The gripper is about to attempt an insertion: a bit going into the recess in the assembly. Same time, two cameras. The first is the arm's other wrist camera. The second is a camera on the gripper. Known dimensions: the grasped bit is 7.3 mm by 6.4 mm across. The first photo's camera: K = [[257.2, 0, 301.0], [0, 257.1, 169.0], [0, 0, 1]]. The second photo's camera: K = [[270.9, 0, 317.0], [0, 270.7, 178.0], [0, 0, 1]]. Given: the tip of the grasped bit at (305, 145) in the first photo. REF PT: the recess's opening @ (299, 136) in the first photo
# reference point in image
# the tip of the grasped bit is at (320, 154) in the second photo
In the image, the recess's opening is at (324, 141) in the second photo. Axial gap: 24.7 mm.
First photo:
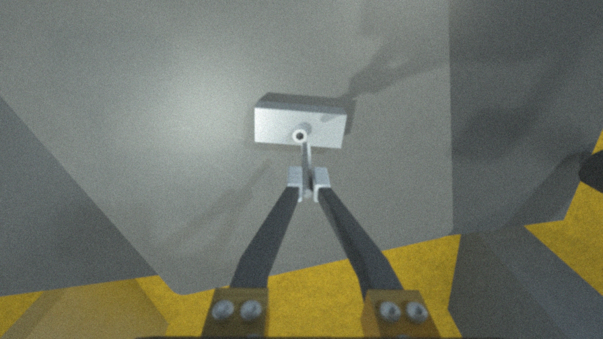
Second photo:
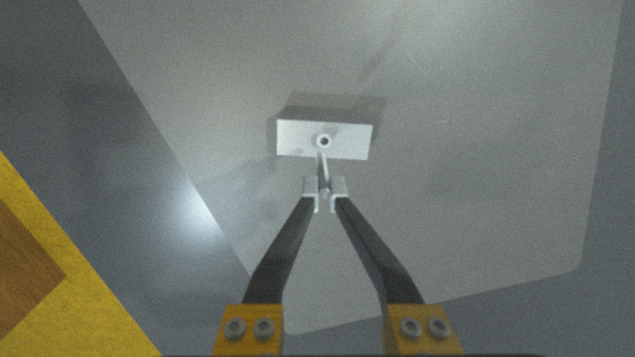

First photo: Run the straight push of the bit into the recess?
Not yet. Swing the bit's tail end 2.5° closer to the camera, pivoting on its leading end. Roll it 12.7° counterclockwise, as seen from its tail end. Move the bit 4 mm left and 2 mm farther from the camera. Then slide it straight in.
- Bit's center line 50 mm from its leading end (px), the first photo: (307, 181)
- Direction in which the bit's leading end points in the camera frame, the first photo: [0.00, -0.53, 0.85]
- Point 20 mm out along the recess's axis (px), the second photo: (325, 149)
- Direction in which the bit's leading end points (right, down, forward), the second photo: [-0.03, -0.42, 0.91]
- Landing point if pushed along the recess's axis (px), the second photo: (319, 143)
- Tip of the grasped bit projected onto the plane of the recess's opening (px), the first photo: (304, 134)
